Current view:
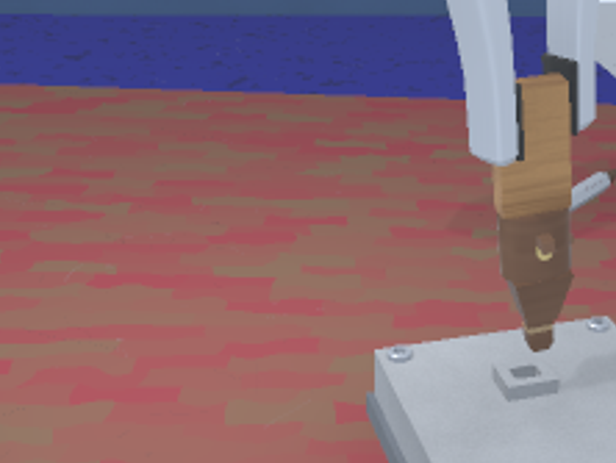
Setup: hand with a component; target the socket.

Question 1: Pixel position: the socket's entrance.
(525, 371)
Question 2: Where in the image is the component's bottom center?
(539, 347)
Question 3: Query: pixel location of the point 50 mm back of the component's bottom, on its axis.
(531, 160)
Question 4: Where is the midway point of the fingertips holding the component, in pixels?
(534, 142)
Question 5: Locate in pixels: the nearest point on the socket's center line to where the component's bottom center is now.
(527, 334)
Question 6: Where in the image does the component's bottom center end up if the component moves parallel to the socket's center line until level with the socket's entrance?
(537, 385)
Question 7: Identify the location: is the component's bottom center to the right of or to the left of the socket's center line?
right
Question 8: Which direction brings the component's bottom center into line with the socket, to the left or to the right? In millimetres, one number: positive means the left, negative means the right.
3.1
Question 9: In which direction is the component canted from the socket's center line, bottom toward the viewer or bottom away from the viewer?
away
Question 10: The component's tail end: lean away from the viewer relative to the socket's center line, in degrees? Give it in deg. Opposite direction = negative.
-4
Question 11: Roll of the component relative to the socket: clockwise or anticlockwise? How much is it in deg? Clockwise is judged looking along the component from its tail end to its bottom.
Unclear from this view: probably between 34 degrees clockwise and 15 degrees anticlockwise. A closer look or another angle would help.
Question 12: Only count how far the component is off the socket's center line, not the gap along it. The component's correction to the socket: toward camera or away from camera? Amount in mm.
Away from camera, 6.6 mm.
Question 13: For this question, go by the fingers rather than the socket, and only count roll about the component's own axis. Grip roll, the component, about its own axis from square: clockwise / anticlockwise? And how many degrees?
Unclear from this view: probably between 36 degrees clockwise and 12 degrees anticlockwise. I'd look again from closer, or from another side.
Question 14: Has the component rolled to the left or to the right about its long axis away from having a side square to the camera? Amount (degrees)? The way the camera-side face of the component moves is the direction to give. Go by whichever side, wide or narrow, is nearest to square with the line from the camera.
Hard to tell from this view: probably between 13 degrees left and 36 degrees right. A closer look or another angle would help.
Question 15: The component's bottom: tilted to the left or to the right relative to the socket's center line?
right
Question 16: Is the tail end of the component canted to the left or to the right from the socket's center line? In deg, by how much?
left, 5 degrees
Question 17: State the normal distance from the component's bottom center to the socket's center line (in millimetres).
7.3 mm
